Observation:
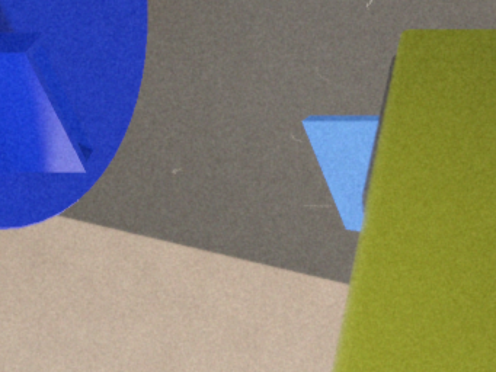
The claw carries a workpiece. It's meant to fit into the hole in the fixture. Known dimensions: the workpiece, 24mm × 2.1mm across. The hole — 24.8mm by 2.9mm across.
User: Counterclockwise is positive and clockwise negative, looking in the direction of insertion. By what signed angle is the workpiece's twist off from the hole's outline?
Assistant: -12.1°
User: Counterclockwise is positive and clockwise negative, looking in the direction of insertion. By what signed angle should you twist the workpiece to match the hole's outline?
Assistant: +12.1°
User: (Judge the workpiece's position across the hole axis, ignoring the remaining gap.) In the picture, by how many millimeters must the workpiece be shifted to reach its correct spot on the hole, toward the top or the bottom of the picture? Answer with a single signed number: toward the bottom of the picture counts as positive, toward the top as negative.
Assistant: -12.3 mm
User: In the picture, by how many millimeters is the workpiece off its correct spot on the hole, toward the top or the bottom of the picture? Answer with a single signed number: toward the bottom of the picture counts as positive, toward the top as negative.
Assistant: +12.3 mm
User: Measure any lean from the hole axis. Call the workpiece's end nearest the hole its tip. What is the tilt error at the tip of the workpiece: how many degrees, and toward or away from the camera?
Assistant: 32.2° away from the camera
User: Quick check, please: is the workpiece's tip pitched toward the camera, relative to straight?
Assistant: No
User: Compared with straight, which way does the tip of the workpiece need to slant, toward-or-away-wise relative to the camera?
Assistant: Toward the camera
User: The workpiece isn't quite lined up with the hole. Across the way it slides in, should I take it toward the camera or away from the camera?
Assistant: toward
